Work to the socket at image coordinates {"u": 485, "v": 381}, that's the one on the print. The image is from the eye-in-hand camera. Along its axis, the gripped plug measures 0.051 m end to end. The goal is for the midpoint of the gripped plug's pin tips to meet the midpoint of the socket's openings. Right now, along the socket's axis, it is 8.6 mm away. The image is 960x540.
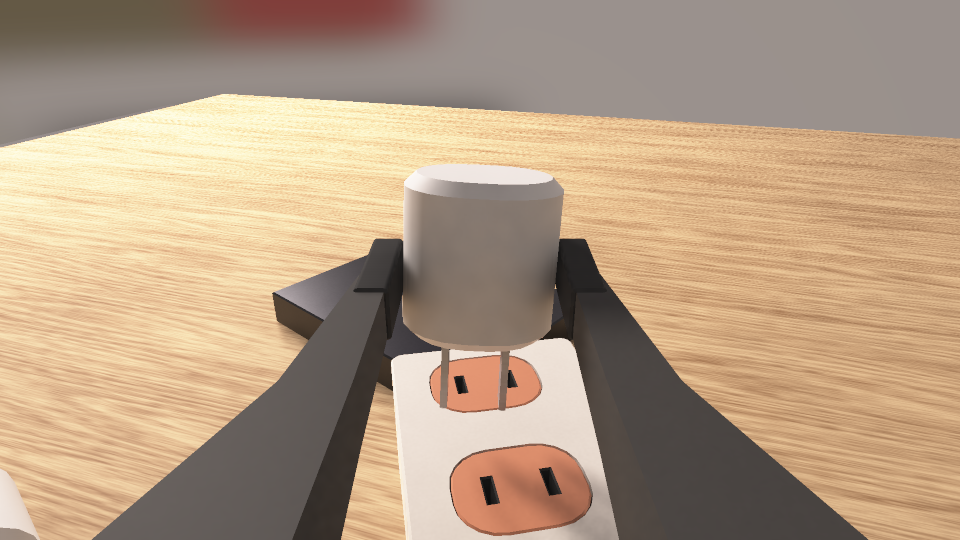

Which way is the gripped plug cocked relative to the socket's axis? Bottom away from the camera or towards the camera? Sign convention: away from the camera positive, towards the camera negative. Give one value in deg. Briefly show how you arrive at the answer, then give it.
If it were straight, the gripped plug would be seen about 52° from end-on
It's seen about 59° from end-on
Its tail end leans 59 - 52 = 7° away from the camera, so its bottom points towards the camera
Final answer: -7

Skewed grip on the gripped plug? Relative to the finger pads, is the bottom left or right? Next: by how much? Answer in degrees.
Left, 3 degrees

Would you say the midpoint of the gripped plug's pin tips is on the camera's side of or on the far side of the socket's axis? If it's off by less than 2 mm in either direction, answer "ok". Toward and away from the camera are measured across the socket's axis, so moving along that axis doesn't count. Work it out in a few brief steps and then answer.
Bottom at (472, 402), socket at (485, 381)
Gap along the axis ≈ 8.6 mm
Pushed straight in, it lands at (472, 433)
Its miss has a component of 51.5 px towards the camera
Scale that way ≈ 2.65 px/mm
Offset = 51.5 / 2.65 = 19.4 mm
Final answer: Camera's side

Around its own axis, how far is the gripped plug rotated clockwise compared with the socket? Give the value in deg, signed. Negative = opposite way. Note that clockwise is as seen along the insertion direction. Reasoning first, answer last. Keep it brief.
Across its bottom, its midline runs from (440, 401) to (504, 404)
Matched to the socket, that would run from (440, 404) to (503, 400)
So it's rolled about 11° clockwise
Final answer: 11

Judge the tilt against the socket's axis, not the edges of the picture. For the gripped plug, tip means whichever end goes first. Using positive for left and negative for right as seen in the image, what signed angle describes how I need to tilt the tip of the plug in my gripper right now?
-3°

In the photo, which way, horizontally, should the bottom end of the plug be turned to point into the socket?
Right

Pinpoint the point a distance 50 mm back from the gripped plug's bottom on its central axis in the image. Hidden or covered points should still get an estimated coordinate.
(484, 177)

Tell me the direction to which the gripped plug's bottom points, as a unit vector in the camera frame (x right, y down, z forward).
[-0.05, 0.95, 0.32]

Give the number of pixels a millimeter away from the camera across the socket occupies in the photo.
2.4

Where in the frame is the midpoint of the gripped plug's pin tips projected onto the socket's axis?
(485, 353)
